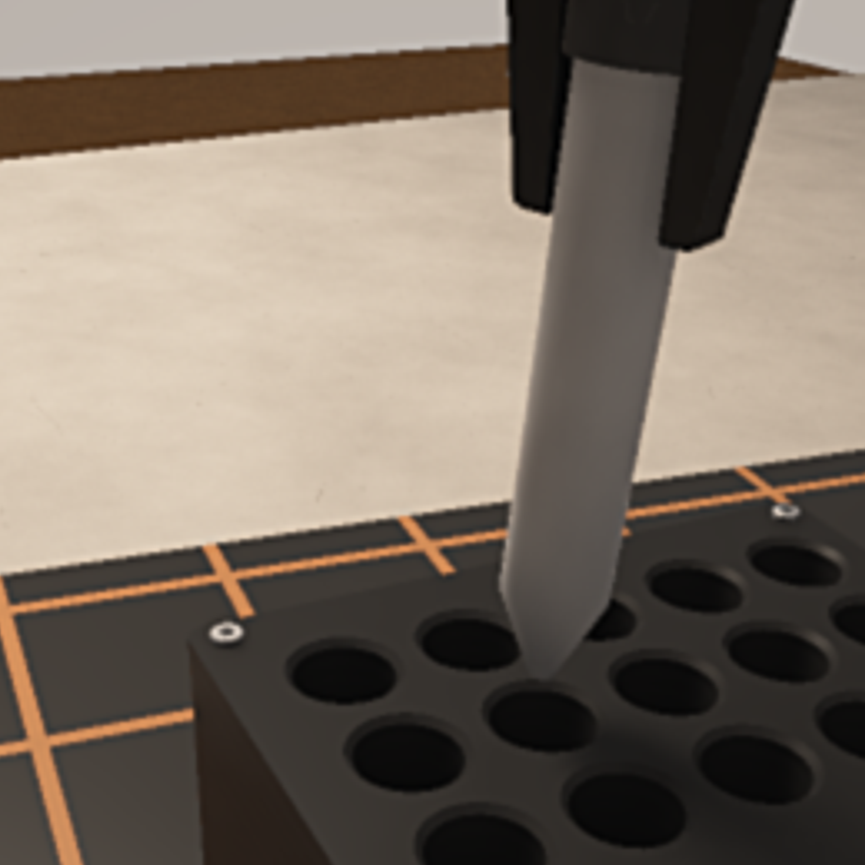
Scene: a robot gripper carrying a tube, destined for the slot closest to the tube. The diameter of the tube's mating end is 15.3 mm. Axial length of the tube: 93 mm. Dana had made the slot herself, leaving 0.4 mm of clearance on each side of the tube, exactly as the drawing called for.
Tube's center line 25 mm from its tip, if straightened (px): [559, 518]
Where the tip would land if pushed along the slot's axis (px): [536, 709]

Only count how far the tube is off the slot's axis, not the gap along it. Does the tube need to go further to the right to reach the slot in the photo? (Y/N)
Y

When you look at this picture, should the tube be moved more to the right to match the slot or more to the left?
right
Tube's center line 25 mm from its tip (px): [567, 518]
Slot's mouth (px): [543, 714]

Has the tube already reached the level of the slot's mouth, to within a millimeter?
No
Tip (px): [541, 672]
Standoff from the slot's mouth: 6.5 mm
